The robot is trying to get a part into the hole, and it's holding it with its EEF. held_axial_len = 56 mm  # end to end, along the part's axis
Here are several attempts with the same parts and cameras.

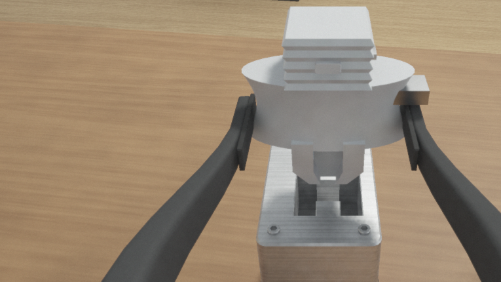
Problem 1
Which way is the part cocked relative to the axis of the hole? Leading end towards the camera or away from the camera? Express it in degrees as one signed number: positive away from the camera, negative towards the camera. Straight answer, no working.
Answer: 0
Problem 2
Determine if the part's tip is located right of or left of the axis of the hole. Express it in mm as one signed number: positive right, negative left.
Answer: 0
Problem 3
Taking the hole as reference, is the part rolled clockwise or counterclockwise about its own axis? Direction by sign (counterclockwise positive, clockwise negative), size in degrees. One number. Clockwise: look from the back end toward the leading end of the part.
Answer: 0
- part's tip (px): (328, 171)
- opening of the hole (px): (328, 190)
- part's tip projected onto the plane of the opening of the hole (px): (328, 190)

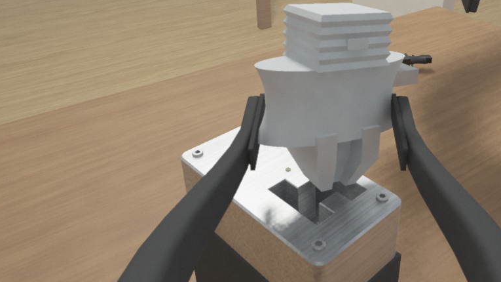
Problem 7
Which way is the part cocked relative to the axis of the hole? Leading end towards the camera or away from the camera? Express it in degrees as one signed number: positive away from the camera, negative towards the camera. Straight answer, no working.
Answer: -11
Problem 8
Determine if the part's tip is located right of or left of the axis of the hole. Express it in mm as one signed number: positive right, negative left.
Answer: 4
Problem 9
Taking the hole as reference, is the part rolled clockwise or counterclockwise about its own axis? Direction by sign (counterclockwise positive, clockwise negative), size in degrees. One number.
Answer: -16
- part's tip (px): (328, 179)
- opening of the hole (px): (317, 189)
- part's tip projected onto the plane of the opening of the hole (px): (328, 189)

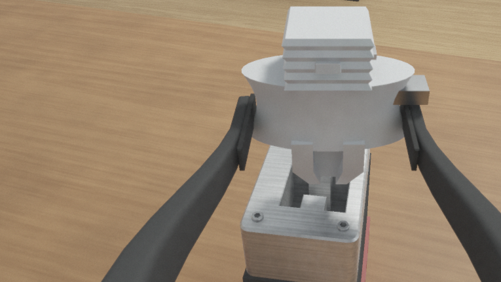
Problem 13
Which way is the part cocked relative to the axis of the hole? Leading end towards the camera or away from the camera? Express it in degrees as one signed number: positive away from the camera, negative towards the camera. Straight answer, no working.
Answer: 0
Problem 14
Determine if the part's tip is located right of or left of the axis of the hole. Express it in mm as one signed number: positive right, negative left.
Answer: 4
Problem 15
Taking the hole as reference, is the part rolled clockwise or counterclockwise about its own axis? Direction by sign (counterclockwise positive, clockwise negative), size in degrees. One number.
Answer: 8
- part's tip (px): (328, 171)
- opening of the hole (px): (317, 185)
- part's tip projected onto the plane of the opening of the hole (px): (328, 195)

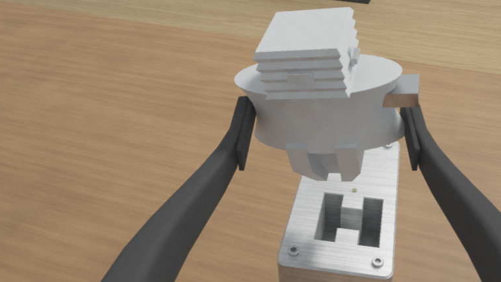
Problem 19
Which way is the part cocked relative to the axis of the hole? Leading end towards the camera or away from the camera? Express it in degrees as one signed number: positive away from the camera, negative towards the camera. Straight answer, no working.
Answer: 5
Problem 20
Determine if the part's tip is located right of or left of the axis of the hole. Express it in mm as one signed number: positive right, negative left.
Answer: -5
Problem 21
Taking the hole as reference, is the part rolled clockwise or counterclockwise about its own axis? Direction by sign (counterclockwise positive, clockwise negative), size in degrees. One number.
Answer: -2
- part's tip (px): (337, 167)
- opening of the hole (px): (350, 218)
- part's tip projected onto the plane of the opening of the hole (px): (336, 216)
